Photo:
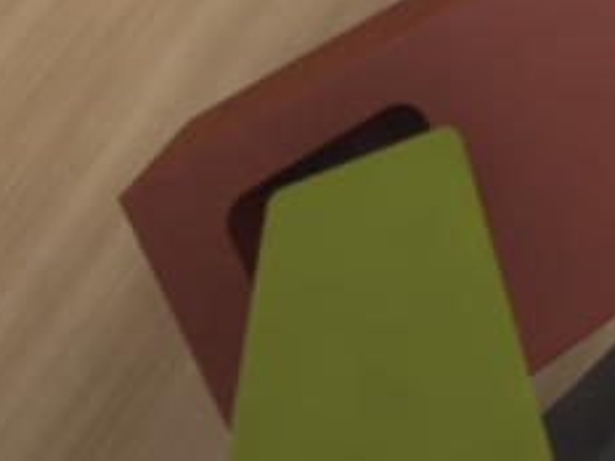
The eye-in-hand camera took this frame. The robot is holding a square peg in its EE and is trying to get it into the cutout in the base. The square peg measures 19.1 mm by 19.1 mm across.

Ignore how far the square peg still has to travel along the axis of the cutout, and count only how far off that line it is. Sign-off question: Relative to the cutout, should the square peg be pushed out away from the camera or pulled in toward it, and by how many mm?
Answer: Out away from the camera, 1.4 mm
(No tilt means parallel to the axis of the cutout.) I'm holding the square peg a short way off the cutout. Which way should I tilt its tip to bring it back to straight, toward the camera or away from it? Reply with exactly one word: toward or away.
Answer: away
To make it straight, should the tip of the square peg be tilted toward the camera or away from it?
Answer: The tip should be tilted 7.2° away from the camera.
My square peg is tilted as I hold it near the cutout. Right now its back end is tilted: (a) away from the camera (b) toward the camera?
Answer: a
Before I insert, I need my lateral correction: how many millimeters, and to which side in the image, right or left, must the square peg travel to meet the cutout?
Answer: 2.3 mm, left
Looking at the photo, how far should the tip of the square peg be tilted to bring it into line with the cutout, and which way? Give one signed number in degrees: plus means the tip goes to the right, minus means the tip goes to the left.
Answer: 4.5°
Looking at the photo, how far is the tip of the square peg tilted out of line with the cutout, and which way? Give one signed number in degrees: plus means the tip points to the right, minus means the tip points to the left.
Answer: -4.5°
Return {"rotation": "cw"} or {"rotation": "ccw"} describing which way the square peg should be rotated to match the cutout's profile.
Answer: {"rotation": "ccw"}
